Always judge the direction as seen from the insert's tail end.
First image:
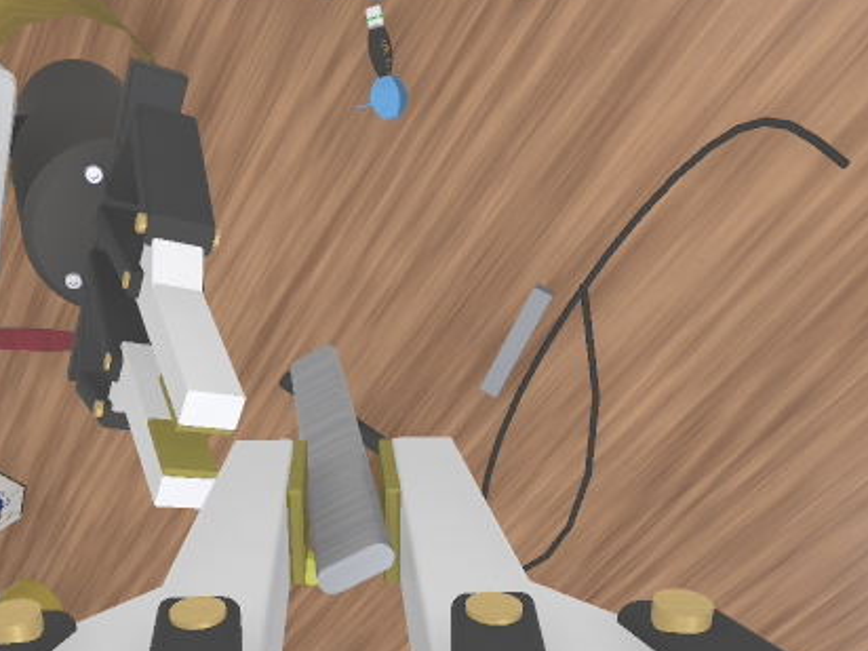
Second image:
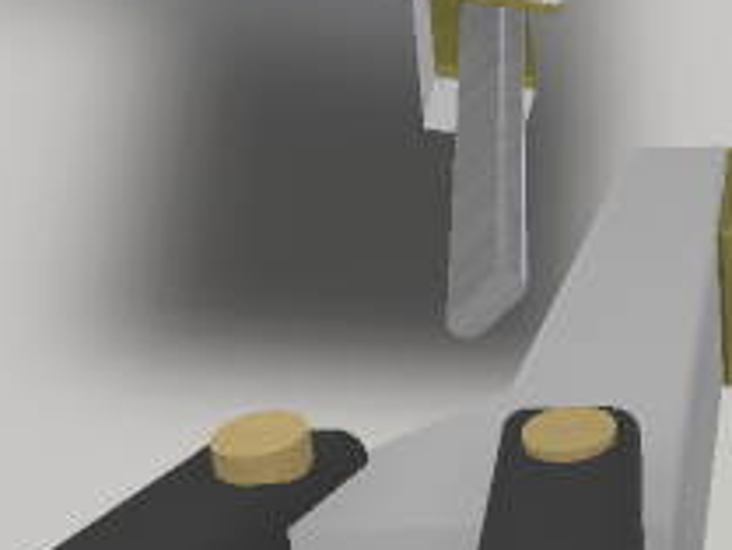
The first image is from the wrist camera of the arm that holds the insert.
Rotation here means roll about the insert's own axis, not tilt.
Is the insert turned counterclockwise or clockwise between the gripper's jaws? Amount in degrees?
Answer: Counterclockwise, 27 degrees
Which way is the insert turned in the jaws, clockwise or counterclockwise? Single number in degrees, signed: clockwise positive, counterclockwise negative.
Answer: -27
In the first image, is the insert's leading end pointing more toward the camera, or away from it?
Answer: Away
